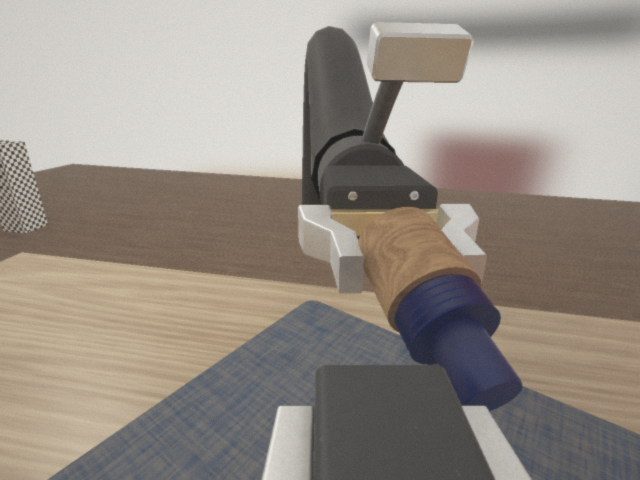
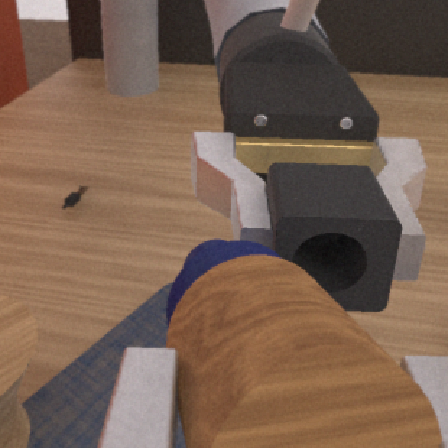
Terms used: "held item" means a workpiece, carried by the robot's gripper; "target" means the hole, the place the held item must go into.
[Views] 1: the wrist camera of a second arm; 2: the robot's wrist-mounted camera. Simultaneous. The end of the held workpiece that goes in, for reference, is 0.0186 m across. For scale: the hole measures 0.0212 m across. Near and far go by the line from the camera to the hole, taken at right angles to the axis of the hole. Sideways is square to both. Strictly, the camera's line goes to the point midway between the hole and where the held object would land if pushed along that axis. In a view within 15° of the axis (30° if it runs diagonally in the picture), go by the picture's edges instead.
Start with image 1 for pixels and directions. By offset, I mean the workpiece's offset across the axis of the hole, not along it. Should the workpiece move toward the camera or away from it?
toward

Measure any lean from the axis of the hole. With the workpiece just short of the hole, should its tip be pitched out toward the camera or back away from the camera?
Out toward the camera

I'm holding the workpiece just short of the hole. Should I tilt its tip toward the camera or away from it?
Toward the camera.

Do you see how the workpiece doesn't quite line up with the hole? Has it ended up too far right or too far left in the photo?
It's ended up too far right.

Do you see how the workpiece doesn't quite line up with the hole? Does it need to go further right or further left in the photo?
It needs to go further left.

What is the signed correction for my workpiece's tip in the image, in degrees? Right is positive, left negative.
-5°

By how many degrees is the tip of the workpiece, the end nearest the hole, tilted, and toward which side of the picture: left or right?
5° to the right
